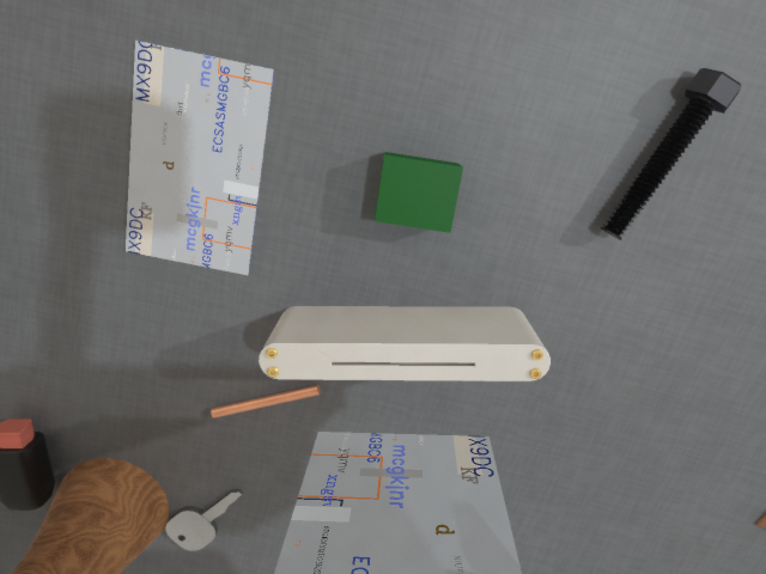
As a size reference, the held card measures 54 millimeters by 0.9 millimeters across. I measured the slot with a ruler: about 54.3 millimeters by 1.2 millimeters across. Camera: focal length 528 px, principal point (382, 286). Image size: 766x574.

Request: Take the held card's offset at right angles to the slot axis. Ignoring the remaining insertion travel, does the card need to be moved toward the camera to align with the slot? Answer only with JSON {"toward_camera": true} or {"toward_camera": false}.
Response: {"toward_camera": true}

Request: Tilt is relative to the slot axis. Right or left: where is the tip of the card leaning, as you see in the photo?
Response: right
